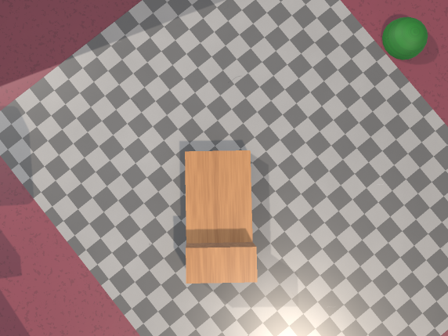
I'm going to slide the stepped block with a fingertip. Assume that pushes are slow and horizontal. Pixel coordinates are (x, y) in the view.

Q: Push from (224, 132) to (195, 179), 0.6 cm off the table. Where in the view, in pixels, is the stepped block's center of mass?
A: (218, 223)

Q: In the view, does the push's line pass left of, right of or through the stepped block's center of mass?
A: Left of it

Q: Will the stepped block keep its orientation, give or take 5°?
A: No
